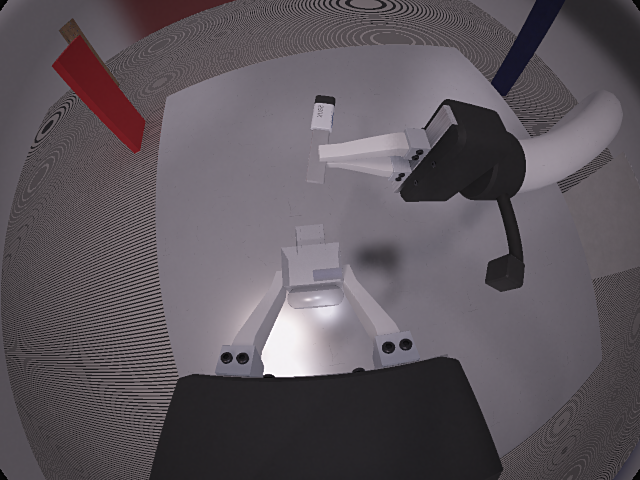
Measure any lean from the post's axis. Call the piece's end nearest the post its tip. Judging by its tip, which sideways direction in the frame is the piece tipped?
Left

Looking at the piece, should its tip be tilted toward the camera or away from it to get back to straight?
toward

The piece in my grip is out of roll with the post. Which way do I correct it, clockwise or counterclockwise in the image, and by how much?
Clockwise, by 7°.

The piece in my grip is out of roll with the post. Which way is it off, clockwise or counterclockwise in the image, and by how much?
Counterclockwise, by 7°.

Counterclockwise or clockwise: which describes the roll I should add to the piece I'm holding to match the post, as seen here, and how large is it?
Clockwise, 7°.

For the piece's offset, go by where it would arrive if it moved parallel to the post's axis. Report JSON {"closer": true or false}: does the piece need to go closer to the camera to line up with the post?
{"closer": true}

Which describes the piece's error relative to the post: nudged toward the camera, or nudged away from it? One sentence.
It's nudged away from the camera.
